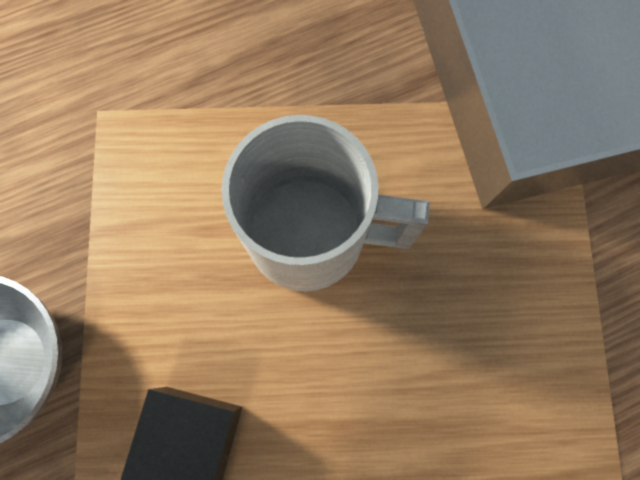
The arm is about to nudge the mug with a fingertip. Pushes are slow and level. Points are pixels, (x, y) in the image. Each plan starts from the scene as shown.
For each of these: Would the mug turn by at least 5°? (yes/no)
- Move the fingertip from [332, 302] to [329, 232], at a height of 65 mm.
yes
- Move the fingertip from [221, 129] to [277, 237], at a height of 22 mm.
yes
